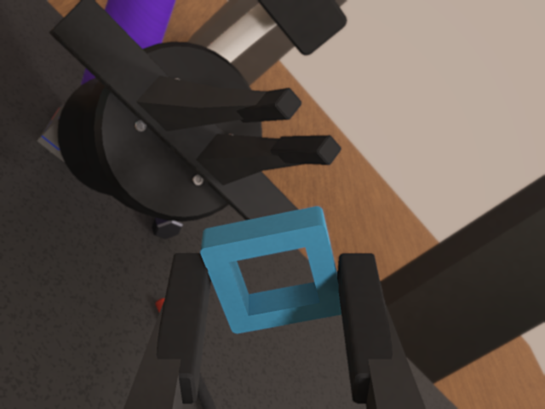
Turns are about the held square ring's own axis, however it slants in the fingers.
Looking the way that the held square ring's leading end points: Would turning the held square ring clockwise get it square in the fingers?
yes
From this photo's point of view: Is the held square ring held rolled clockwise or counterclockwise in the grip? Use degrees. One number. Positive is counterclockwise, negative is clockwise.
+13
